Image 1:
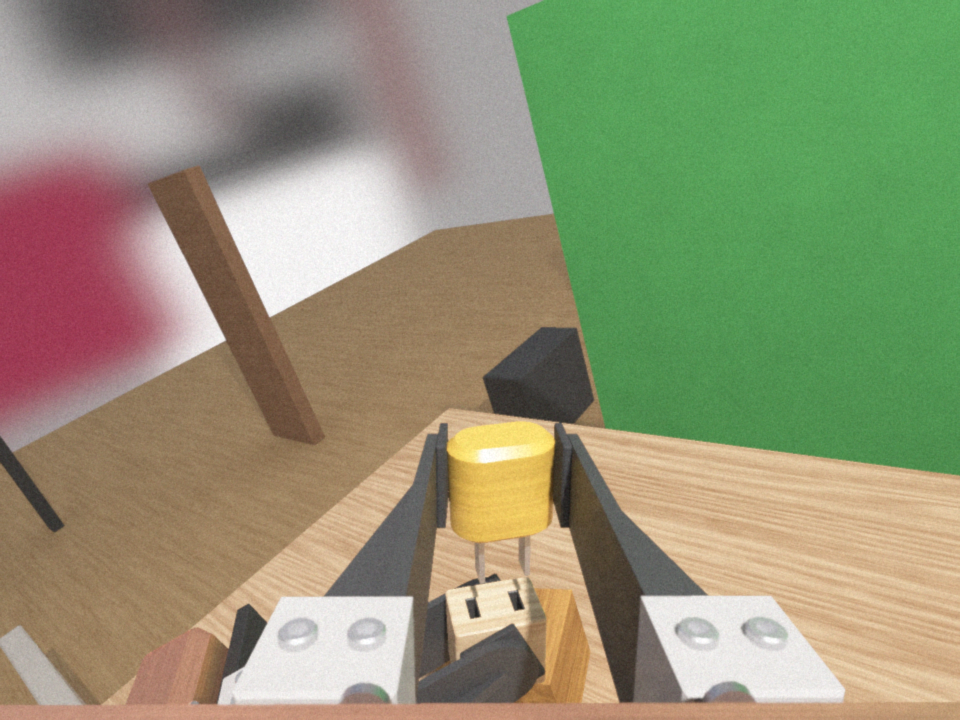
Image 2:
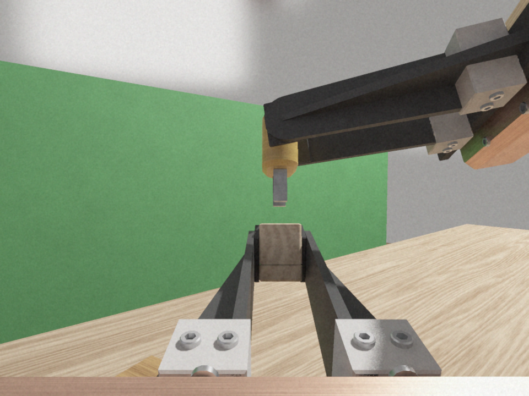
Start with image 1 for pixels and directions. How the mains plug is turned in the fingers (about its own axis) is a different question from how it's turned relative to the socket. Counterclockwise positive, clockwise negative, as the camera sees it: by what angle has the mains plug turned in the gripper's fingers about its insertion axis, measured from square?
11.7°
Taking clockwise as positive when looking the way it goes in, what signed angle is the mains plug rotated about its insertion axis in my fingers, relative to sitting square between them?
-11.7°
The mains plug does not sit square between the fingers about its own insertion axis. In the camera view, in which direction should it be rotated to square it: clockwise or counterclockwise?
Clockwise
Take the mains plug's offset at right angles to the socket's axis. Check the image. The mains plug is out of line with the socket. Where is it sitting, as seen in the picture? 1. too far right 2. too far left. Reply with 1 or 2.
1
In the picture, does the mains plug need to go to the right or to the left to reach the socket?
It needs to go to the left.
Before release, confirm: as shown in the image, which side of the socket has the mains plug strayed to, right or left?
Right
